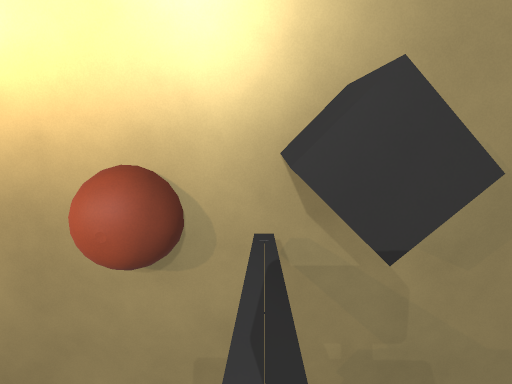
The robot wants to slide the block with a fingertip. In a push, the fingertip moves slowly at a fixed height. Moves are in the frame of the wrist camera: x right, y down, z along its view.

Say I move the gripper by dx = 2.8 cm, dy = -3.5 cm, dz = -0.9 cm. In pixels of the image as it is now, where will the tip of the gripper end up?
(326, 169)

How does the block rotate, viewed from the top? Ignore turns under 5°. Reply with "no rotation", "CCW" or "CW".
CW

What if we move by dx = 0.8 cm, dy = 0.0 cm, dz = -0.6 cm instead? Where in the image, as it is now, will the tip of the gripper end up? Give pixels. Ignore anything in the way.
(280, 244)

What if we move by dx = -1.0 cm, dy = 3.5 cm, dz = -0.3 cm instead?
(244, 314)
